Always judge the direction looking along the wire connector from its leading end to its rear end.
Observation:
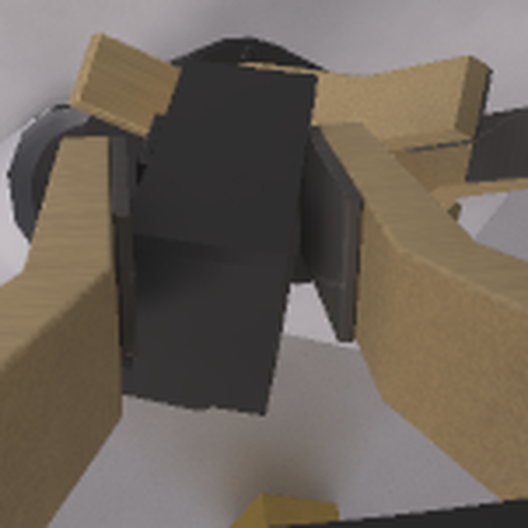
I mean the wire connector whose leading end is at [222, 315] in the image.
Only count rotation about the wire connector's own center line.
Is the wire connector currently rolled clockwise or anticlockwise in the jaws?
Anticlockwise
